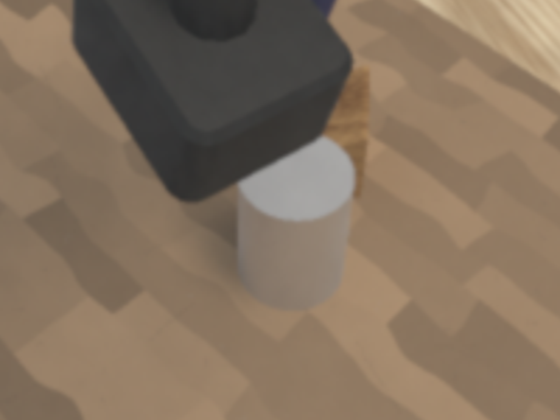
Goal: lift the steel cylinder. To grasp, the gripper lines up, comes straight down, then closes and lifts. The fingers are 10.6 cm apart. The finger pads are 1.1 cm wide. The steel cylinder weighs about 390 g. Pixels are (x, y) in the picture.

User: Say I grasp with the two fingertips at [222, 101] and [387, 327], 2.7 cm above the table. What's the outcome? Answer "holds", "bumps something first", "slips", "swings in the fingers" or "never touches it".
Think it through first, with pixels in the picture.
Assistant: Way in: clear.
The fingers overlap it by 2.2 cm from their tips.
Width at the pads: 3.6 cm
Once gripped, the pads press on it head-on.
Weight: about 390 g
Center of mass: [293, 222], 0.4 cm horizontally from the middle of where it's gripped
The pads can hold that.
Answer: holds
